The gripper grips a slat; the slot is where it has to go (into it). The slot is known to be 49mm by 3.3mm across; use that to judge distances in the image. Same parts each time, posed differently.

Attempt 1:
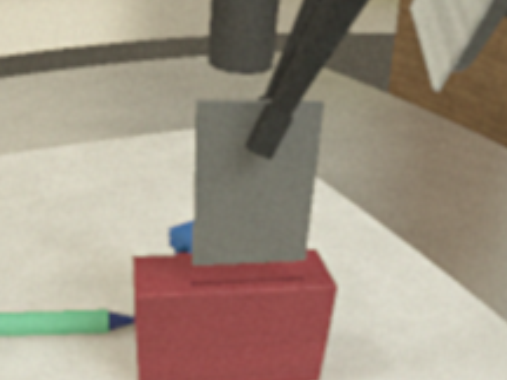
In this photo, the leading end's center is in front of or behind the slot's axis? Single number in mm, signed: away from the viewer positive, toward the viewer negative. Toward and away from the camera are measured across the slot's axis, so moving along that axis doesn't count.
0.0
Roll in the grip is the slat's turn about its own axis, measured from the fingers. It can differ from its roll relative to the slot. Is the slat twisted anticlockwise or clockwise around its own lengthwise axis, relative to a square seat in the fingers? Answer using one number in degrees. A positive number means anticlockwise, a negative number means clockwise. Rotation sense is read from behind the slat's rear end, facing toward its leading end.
0
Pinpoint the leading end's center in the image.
[249, 261]
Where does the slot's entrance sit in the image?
[248, 280]
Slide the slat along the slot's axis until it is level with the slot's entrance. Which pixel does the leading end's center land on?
[248, 280]

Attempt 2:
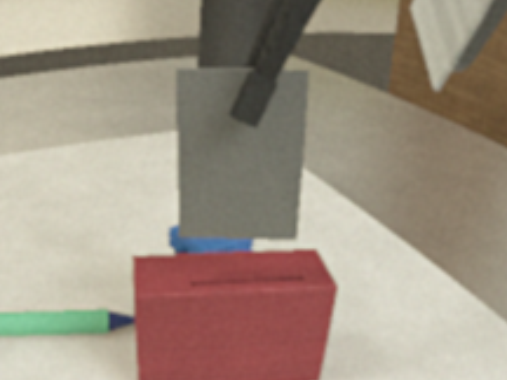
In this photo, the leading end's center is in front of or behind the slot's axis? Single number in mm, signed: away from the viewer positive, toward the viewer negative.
-1.3
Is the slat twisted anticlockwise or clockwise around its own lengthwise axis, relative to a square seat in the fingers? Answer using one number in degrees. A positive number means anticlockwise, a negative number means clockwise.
-11
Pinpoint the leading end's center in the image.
[237, 238]
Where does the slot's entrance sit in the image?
[248, 280]
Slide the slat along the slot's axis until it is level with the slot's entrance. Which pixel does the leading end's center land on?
[234, 281]

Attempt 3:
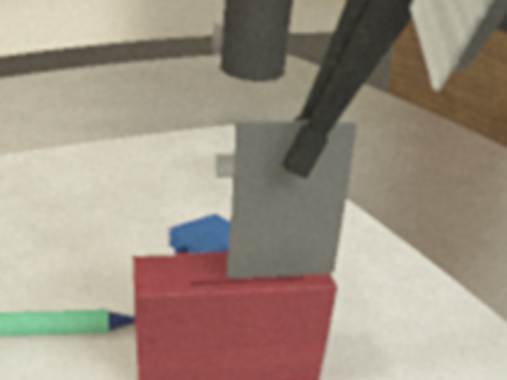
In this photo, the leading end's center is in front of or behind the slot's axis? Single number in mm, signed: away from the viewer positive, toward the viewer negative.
6.6
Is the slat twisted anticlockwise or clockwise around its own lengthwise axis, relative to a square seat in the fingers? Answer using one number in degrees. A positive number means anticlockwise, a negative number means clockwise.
0
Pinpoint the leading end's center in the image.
[281, 274]
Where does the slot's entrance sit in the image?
[248, 280]
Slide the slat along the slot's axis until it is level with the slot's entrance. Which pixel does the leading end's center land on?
[281, 275]

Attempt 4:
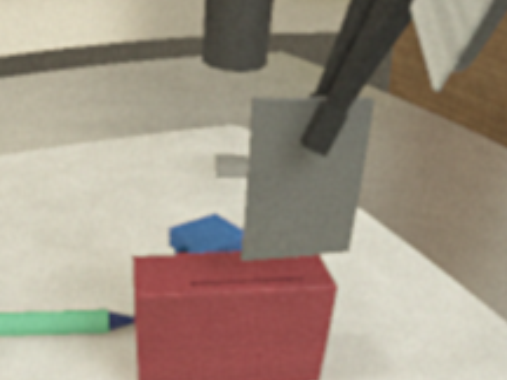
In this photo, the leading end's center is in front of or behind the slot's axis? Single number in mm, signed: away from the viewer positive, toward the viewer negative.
5.5
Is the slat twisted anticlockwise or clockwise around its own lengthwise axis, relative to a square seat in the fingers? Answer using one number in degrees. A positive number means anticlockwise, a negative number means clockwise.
0
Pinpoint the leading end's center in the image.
[296, 255]
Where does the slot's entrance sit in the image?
[248, 280]
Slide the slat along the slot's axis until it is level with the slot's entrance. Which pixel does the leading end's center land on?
[293, 278]

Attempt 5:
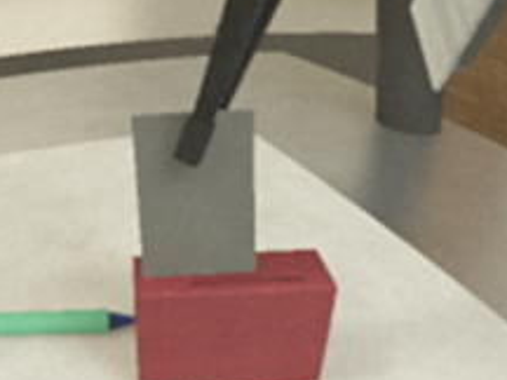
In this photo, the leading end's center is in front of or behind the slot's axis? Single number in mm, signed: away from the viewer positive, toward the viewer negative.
0.9
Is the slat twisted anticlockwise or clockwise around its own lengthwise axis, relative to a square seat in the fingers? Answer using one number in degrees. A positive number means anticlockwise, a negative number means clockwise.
23
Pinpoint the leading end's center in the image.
[199, 274]
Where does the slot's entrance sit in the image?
[248, 280]
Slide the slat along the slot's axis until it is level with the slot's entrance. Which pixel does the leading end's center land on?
[199, 276]

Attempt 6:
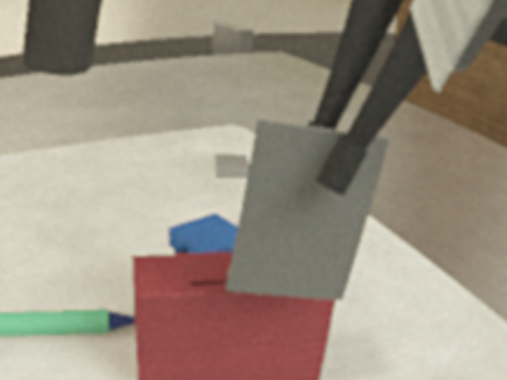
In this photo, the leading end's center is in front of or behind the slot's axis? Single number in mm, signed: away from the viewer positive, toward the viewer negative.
-15.9
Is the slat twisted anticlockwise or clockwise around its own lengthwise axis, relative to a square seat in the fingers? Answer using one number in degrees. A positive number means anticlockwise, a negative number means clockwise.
-30
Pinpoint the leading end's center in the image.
[285, 294]
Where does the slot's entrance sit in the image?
[248, 280]
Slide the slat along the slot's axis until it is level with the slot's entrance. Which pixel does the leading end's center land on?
[283, 306]
